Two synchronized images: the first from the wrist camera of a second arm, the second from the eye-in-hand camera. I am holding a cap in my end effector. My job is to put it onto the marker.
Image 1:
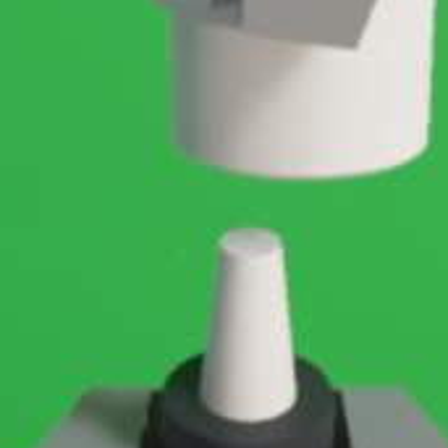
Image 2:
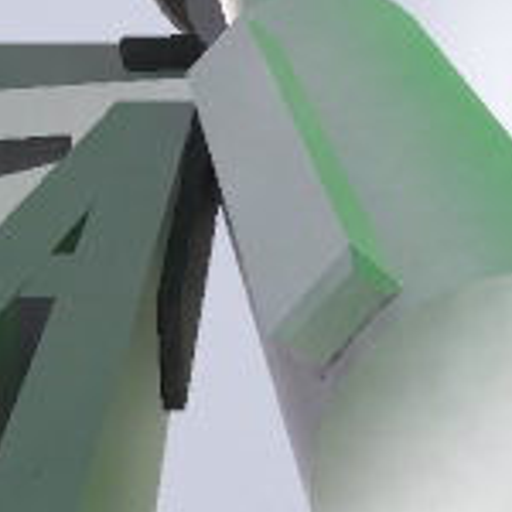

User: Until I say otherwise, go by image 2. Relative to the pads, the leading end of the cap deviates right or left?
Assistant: Left

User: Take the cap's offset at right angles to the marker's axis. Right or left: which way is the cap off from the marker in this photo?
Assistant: It's off to the right.

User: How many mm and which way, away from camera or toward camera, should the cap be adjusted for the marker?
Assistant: 2.6 mm toward the camera.

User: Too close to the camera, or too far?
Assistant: Too far.

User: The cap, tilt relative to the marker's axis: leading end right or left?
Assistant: Left

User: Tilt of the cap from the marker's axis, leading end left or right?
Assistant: Left
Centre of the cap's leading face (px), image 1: [298, 140]
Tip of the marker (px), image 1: [250, 242]
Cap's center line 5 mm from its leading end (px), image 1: [299, 50]
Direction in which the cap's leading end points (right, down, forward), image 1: [0.00, 0.94, 0.34]
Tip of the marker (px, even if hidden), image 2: [261, 36]
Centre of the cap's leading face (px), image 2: [322, 103]
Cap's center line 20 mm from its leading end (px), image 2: [390, 233]
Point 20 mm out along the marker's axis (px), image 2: [255, 151]
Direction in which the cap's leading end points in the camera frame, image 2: [-0.18, -0.15, 0.97]
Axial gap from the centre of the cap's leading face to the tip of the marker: 4.5 mm
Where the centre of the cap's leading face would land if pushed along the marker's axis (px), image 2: [321, 80]
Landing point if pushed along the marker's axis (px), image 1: [296, 213]

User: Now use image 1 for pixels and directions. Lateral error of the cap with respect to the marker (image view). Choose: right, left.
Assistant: Right
